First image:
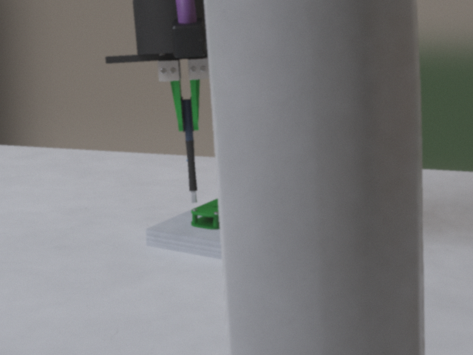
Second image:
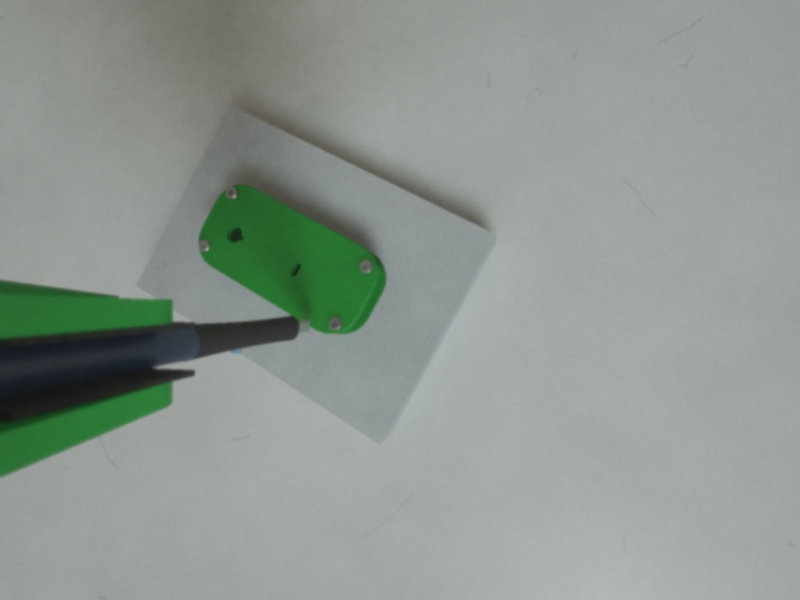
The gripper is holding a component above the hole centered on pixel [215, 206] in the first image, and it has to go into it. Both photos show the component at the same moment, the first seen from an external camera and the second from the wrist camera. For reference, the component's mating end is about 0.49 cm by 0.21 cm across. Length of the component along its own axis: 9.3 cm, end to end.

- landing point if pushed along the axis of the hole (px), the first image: (194, 208)

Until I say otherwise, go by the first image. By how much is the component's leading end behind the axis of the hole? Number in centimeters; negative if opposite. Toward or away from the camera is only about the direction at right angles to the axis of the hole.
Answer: -0.71

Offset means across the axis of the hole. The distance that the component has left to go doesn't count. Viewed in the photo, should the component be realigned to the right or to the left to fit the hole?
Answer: Right

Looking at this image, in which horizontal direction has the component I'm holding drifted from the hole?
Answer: To the left.
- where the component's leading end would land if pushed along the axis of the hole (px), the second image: (313, 326)

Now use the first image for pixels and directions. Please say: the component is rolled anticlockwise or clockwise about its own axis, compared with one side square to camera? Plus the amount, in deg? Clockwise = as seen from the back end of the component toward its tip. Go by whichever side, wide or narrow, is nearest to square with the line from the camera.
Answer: Unclear from this view: probably between 38.0° clockwise and 47.0° anticlockwise. A closer look or another angle would help.

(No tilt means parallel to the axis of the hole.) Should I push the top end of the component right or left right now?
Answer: Right
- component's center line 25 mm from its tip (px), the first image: (192, 175)
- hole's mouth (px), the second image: (295, 269)
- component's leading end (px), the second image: (306, 325)

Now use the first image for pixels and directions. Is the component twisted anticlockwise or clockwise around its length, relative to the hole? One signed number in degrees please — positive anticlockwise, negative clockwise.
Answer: 23.1
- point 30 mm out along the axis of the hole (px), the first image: (216, 174)
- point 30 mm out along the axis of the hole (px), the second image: (246, 253)

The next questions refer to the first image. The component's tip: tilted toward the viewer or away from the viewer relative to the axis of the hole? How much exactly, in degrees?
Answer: away, 0.4°

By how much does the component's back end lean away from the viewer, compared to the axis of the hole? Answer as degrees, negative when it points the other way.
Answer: -0.4
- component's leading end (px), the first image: (194, 202)

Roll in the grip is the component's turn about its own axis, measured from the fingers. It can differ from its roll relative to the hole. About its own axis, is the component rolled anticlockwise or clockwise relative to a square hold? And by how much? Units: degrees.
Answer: clockwise, 5.3°

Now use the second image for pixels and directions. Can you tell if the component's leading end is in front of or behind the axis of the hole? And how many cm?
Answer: in front, 1.06 cm

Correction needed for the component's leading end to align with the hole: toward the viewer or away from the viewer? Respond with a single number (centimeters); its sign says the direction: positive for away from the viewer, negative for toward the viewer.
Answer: 1.06
